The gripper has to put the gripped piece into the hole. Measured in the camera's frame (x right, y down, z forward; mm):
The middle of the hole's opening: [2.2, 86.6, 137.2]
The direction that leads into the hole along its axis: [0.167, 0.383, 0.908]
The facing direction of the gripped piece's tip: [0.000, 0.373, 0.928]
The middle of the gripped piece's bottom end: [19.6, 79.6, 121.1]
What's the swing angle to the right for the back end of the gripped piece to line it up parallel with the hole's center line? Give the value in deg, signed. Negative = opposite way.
-10
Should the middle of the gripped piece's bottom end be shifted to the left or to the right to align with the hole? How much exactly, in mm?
left, 20 mm
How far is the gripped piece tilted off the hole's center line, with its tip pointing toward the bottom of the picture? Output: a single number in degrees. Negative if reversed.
-1
